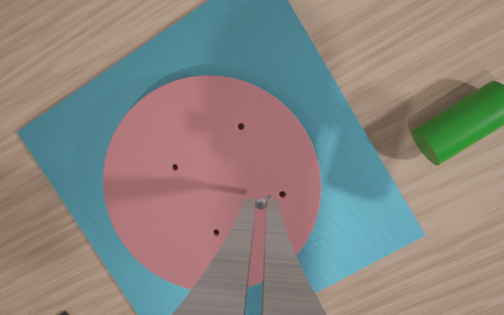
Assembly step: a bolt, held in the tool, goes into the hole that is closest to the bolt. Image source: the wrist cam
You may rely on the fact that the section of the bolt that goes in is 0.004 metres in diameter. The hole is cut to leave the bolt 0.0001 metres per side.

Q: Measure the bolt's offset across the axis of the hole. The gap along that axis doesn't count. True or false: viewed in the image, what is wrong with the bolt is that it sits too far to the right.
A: False
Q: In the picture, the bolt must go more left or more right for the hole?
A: More right
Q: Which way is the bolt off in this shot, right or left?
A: It's off to the left.
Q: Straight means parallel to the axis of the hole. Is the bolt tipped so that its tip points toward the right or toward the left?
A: Its tip points toward the right.
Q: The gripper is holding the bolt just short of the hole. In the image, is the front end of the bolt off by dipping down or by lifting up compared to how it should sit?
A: down
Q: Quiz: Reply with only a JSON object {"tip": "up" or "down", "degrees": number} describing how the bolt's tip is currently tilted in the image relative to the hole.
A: {"tip": "down", "degrees": 7}
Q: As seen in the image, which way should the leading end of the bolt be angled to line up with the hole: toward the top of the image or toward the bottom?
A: top
